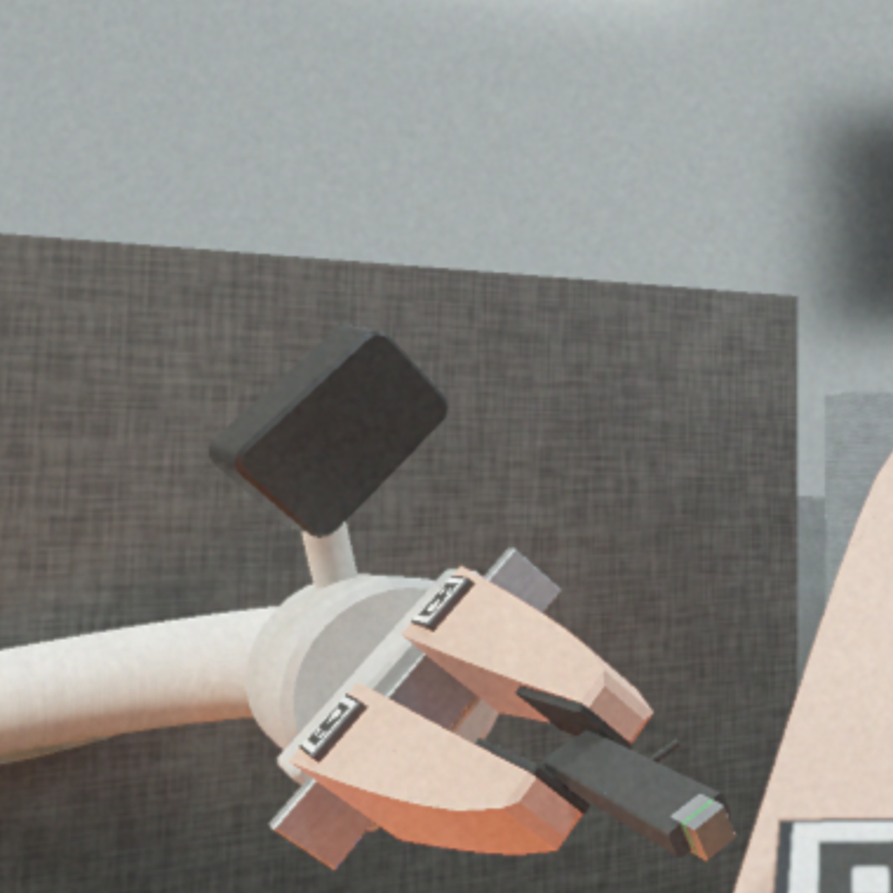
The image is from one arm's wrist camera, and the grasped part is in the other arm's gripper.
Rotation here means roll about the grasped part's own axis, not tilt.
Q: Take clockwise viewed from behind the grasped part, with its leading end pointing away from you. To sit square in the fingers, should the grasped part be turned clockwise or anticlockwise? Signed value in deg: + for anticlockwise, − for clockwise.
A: -22
